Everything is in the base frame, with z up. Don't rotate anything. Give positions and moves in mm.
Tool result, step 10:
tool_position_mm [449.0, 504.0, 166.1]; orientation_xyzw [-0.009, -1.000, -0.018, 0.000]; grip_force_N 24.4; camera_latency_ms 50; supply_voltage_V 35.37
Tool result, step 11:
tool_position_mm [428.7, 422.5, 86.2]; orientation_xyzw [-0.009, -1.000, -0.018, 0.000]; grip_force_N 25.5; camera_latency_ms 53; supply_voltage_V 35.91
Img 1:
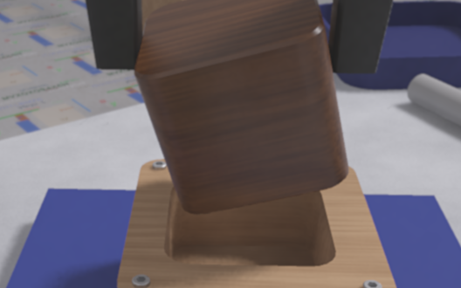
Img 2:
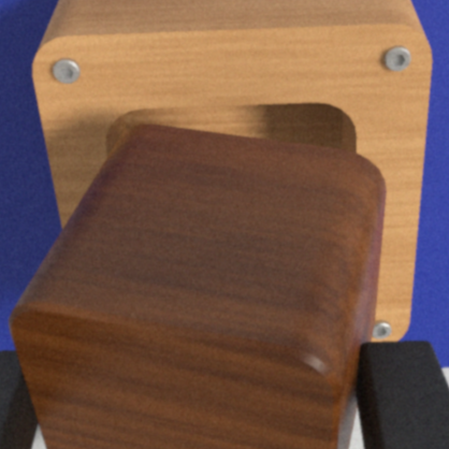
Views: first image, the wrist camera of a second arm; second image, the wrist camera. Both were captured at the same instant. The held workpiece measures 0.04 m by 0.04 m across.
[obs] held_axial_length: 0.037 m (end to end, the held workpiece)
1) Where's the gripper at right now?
[428.7, 422.5, 86.2]

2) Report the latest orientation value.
[-0.009, -1.000, -0.018, 0.000]

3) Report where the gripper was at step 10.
[449.0, 504.0, 166.1]
